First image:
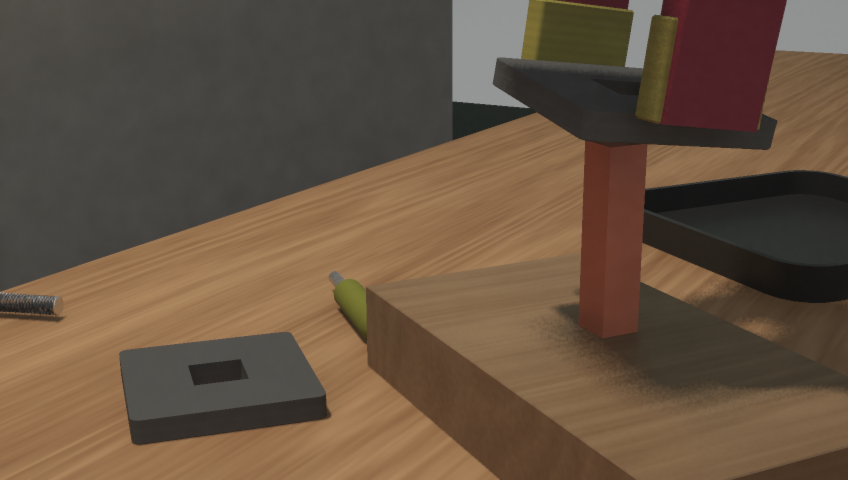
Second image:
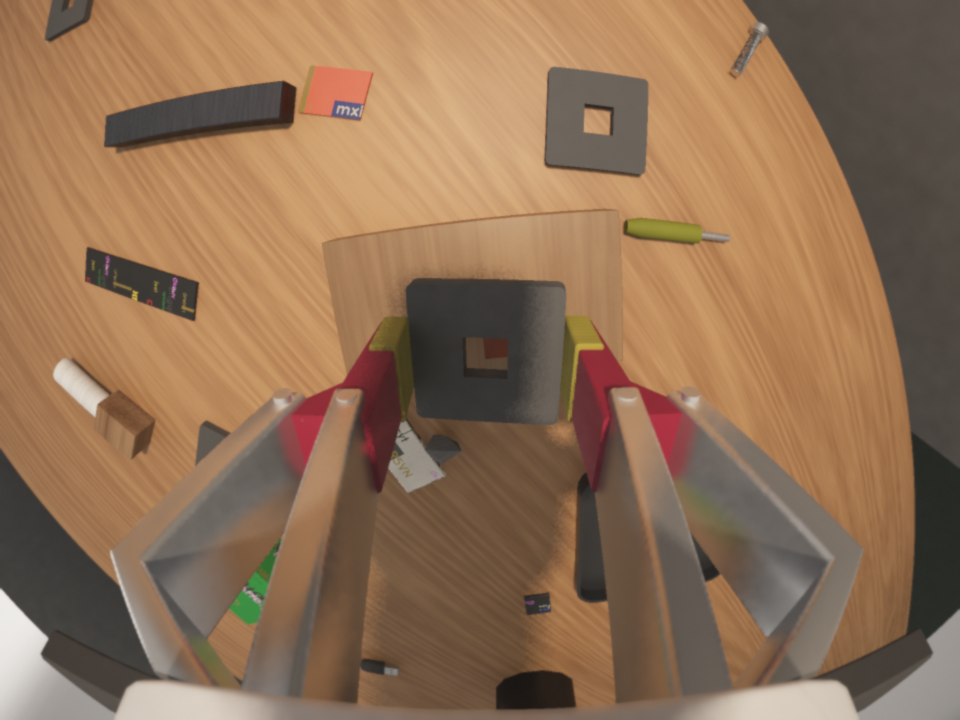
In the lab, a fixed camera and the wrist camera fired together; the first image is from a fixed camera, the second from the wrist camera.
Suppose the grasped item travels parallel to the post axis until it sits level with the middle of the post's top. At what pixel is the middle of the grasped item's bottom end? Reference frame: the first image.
(623, 144)
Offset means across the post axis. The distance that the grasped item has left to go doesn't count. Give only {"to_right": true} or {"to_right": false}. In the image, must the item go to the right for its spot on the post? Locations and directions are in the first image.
{"to_right": false}
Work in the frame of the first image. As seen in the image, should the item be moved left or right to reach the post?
Left
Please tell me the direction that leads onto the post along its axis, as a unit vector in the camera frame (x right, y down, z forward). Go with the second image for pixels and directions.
[0.01, -0.35, 0.94]
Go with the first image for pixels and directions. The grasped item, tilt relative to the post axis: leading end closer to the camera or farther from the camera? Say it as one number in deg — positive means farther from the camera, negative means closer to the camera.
2
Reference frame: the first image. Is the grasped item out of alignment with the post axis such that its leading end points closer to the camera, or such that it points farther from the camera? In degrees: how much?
farther, 2 degrees
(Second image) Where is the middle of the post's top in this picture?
(498, 343)
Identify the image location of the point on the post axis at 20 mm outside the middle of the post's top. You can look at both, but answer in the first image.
(620, 52)
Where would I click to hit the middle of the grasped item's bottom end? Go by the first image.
(625, 115)
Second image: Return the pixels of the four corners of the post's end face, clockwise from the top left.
(482, 330), (512, 327), (515, 356), (485, 359)
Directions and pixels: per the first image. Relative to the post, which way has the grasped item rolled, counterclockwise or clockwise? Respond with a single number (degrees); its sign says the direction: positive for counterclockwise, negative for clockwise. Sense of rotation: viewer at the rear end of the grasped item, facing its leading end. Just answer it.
-6
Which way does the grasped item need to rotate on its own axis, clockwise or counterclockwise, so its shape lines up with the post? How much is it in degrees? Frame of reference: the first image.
counterclockwise, 6 degrees
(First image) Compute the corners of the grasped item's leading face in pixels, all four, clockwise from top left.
(489, 83), (659, 94), (774, 150), (582, 141)
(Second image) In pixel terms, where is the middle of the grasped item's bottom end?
(487, 349)
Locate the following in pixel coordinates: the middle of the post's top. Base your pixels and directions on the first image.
(616, 141)
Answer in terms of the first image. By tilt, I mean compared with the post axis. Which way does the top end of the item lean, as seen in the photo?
Right
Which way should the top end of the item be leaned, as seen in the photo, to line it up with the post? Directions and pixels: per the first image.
Left
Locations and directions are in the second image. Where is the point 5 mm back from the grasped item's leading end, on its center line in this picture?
(485, 356)
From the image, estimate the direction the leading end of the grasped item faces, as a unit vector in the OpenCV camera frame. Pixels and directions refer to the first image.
[-0.14, 0.93, 0.35]
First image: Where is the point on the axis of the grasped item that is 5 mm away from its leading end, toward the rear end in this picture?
(629, 93)
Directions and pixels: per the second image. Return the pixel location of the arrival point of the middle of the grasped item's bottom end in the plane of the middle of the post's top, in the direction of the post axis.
(487, 343)
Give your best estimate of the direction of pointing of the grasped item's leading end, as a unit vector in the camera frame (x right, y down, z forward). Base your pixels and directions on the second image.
[0.13, -0.45, 0.88]
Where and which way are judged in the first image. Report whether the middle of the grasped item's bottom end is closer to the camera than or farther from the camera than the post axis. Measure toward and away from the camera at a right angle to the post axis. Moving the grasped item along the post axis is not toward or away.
closer
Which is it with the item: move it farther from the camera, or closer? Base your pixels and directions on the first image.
Move it farther from the camera, 3.3 mm.
